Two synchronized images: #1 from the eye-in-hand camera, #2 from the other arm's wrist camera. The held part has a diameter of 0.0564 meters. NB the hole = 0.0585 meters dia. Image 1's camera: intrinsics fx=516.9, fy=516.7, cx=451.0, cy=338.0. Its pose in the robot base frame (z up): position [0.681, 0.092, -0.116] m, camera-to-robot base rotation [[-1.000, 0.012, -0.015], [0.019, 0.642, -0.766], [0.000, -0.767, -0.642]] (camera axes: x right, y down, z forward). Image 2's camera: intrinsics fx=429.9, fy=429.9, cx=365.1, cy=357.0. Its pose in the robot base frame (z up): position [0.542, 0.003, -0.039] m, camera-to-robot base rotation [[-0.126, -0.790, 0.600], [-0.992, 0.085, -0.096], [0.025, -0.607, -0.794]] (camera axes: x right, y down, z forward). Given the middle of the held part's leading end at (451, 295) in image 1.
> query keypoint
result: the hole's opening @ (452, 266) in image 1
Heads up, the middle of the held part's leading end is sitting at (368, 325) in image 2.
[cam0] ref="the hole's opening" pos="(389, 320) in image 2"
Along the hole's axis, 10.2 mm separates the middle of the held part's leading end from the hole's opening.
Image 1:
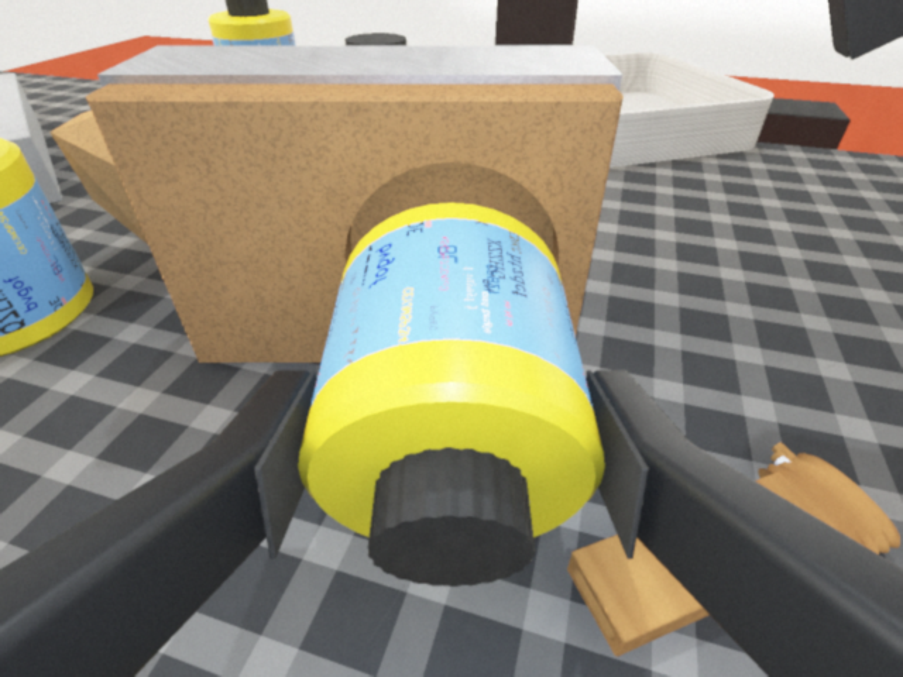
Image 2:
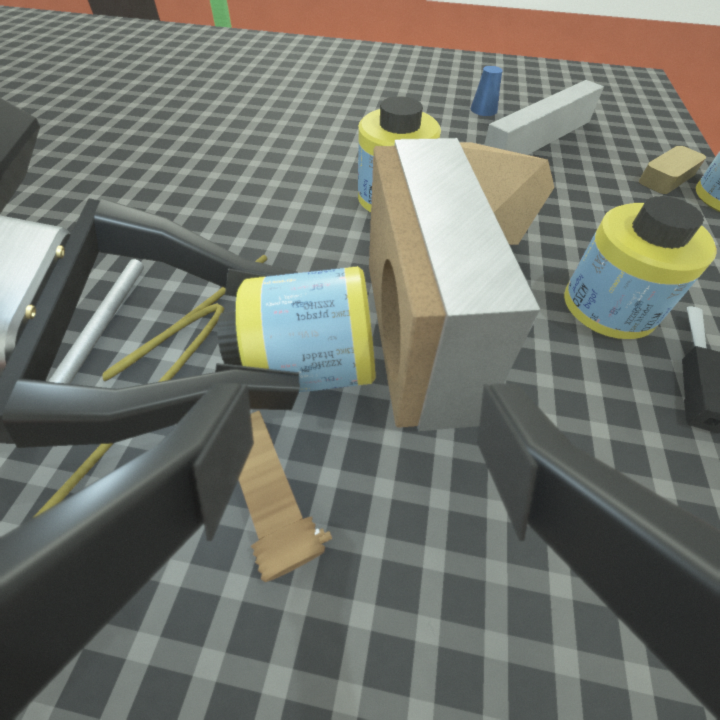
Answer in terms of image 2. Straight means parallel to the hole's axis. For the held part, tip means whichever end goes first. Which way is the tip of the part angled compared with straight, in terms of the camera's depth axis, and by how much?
Toward the camera, 3°

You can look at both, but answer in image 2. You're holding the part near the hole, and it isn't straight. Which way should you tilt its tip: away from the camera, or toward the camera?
away

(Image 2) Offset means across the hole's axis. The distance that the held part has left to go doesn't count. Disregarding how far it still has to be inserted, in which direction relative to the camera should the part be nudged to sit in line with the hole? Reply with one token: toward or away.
toward

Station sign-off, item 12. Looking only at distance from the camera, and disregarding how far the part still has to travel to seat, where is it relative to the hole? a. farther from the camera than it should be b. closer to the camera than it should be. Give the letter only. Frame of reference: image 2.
a

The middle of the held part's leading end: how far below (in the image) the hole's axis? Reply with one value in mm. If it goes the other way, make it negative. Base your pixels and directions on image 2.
1

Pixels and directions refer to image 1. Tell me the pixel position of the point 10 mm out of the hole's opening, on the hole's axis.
(452, 287)

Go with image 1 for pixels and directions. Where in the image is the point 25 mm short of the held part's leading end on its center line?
(451, 365)

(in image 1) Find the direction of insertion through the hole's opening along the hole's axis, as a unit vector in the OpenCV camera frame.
[0.00, -0.64, 0.77]

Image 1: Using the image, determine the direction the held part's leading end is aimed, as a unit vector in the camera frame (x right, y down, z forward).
[0.00, -0.70, 0.71]

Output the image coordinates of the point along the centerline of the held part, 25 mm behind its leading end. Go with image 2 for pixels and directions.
(317, 331)

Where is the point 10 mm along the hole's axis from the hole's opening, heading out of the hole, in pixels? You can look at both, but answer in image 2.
(369, 322)

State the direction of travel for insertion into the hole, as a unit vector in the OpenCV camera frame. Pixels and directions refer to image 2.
[0.99, -0.07, 0.08]

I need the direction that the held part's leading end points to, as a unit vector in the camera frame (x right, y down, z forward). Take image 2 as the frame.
[0.99, -0.12, 0.02]

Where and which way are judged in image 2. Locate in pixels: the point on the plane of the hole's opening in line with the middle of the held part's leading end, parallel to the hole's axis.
(389, 324)

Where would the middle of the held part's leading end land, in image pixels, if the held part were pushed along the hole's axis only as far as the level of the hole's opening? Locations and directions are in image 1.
(451, 274)
